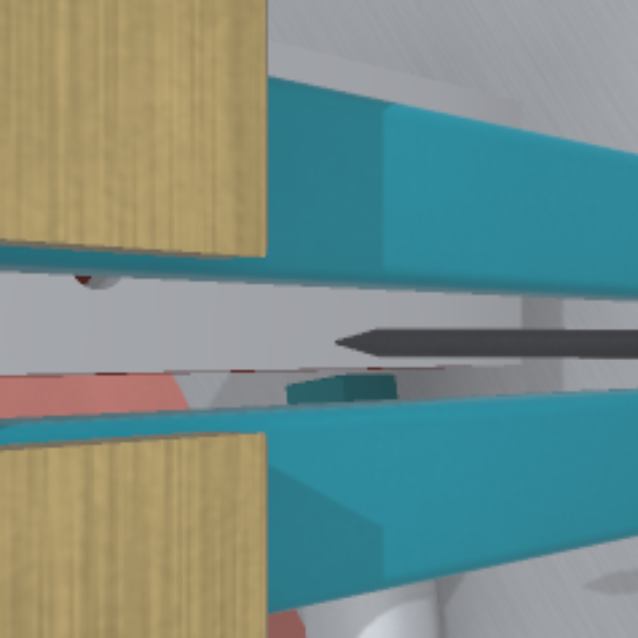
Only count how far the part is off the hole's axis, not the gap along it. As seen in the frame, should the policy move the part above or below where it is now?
Above

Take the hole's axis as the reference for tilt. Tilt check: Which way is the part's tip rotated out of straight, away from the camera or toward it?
The tip is rotated 16.1° toward the camera.

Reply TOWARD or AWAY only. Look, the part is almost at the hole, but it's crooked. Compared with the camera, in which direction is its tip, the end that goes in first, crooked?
TOWARD

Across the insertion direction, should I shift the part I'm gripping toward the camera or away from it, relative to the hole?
I should shift it toward the camera.

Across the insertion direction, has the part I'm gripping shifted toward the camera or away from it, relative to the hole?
It has shifted away from the camera.

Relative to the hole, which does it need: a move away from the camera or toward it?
toward
